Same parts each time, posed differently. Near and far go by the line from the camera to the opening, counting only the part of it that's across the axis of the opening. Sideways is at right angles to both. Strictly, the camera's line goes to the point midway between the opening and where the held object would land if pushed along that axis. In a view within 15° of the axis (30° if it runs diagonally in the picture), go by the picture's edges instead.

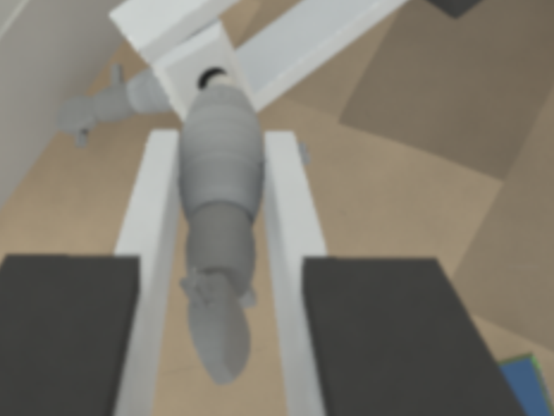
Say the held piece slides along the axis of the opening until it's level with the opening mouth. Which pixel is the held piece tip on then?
[219, 82]
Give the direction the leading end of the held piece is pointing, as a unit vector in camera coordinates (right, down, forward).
[0.01, -0.67, 0.74]
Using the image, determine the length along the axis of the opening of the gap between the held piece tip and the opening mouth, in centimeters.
0.13 cm

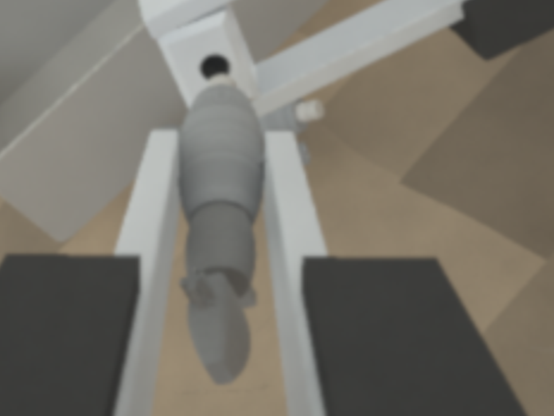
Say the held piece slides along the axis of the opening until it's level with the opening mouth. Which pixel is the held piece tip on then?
[219, 62]
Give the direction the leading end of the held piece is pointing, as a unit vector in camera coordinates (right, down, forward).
[0.01, -0.67, 0.74]
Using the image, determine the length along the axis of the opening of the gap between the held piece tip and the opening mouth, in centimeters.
1.16 cm

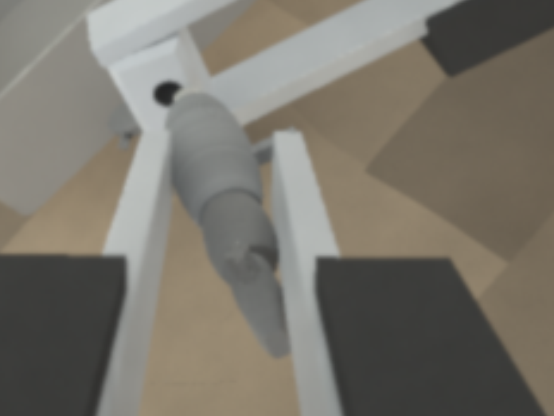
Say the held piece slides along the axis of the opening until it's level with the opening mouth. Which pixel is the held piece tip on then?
[187, 95]
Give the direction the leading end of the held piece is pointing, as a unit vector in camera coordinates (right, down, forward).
[-0.22, -0.56, 0.80]
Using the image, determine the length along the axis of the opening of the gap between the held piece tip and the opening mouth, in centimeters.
0.15 cm

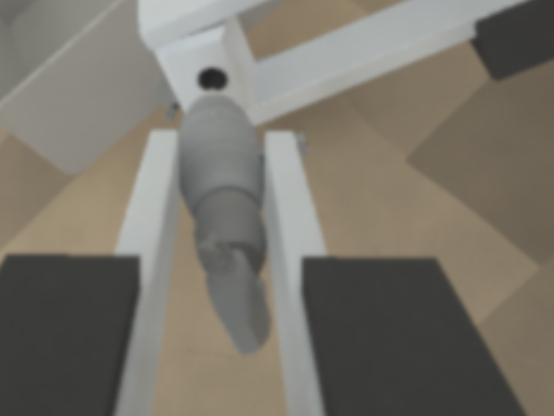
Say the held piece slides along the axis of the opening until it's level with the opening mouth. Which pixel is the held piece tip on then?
[211, 87]
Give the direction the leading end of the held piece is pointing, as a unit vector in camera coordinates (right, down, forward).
[-0.07, -0.54, 0.84]
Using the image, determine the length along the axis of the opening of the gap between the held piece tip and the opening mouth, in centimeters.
0.54 cm

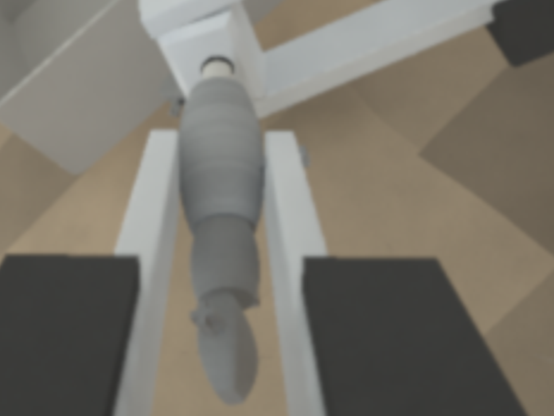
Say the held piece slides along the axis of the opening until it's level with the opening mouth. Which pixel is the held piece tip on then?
[217, 69]
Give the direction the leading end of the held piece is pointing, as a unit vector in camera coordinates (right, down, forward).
[-0.03, -0.78, 0.62]
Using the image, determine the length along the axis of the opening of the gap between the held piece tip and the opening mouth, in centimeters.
0.07 cm

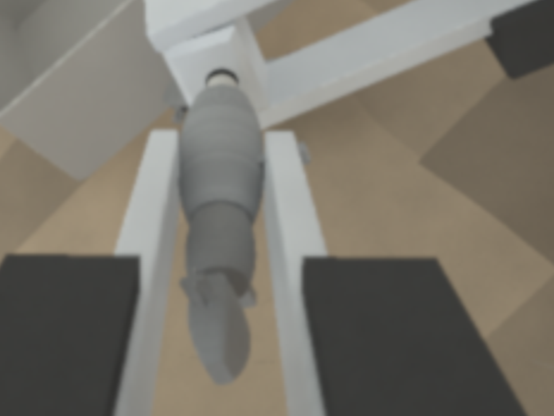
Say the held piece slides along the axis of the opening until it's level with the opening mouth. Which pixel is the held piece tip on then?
[221, 81]
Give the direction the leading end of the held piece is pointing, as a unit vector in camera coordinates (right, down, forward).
[0.01, -0.67, 0.74]
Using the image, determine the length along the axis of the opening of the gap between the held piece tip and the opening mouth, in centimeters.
0.15 cm

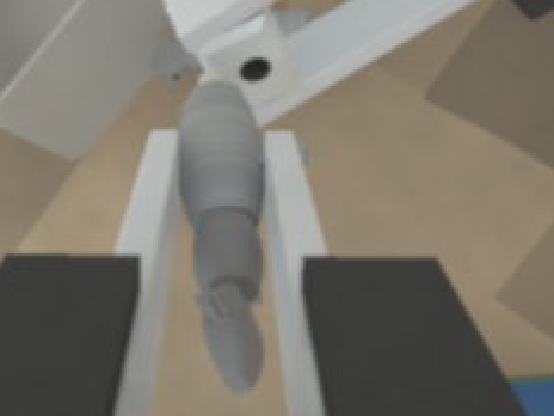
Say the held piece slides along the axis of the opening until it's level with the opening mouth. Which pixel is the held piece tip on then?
[213, 76]
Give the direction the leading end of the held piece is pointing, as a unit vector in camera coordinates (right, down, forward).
[-0.05, -0.72, 0.69]
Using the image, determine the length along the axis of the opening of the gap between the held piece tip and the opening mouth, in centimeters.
0.10 cm

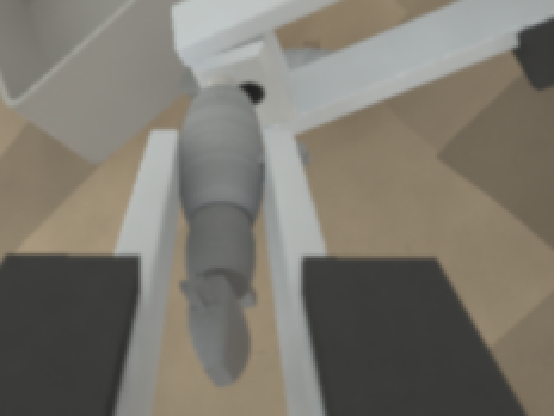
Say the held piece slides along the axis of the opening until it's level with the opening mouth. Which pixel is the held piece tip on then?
[222, 83]
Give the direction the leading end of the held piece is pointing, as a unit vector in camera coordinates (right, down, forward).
[0.01, -0.68, 0.73]
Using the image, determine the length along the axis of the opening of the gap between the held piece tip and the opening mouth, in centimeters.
0.03 cm
